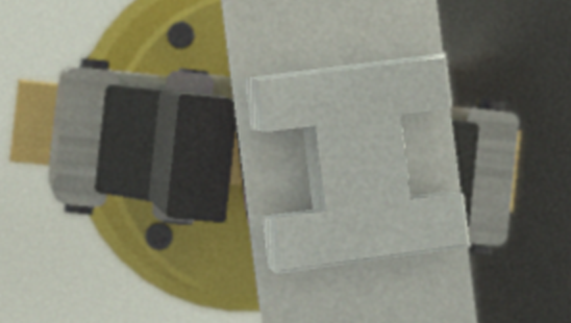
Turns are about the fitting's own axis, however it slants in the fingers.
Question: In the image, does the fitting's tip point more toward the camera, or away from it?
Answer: Toward

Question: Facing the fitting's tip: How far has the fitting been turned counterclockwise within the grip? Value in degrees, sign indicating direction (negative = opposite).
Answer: 13
